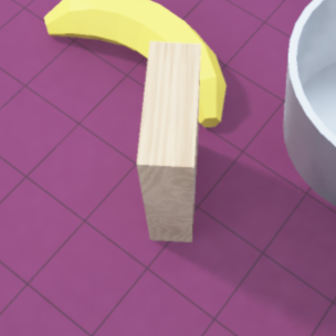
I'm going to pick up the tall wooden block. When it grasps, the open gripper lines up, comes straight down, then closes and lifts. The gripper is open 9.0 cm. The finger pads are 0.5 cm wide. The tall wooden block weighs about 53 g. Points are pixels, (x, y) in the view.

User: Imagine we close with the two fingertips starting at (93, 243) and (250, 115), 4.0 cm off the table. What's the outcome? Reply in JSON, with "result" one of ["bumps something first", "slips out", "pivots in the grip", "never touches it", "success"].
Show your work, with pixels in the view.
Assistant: Way in: clear.
The fingers overlap it by 4.1 cm from their tips.
Width at the pads: 3.2 cm
Once gripped, the pads press on it about 10° from head-on.
Weight: about 53 g
Center of mass: (173, 152), 1.3 cm horizontally from the middle of where it's gripped
The pads can hold that.
Answer: {"result": "success"}
